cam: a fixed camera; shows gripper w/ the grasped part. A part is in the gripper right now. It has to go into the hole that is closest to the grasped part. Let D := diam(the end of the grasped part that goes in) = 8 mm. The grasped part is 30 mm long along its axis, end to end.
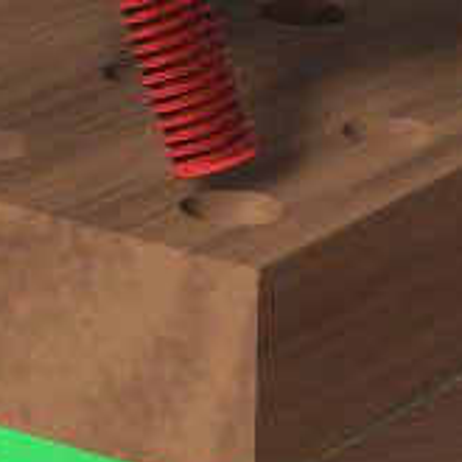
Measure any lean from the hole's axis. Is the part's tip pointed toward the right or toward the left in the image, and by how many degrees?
Toward the right, 19.1°
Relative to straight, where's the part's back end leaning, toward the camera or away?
It's leaning away from the camera.
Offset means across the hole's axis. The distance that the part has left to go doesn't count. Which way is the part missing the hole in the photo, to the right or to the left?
It's missing it to the left.
